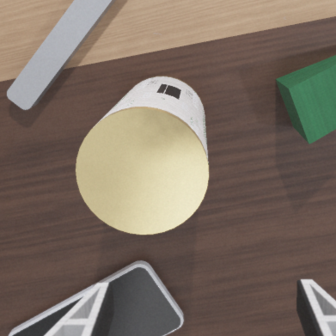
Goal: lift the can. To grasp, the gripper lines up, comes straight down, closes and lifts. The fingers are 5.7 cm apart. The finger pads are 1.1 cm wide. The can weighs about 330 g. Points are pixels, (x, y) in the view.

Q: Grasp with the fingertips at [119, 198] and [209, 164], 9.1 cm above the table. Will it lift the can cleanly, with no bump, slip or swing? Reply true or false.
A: false
